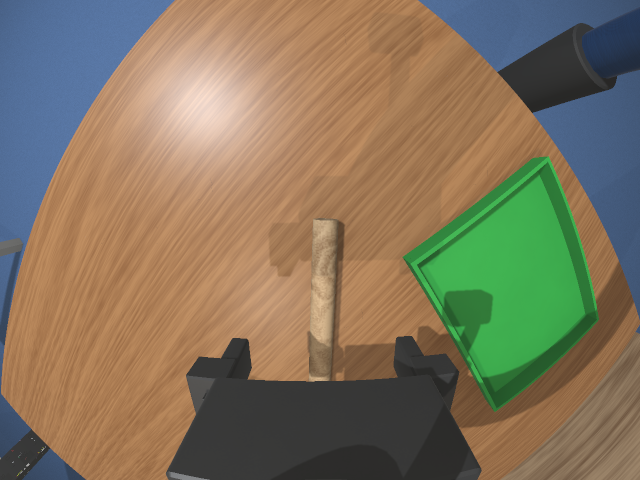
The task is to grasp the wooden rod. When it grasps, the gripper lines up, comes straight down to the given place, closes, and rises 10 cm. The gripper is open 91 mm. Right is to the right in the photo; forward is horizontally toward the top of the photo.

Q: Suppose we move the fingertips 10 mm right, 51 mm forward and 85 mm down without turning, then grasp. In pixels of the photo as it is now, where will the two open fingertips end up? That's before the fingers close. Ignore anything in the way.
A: (280, 249) and (386, 247)

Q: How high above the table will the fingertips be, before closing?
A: 9 mm

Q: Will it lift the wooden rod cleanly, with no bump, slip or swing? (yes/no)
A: yes
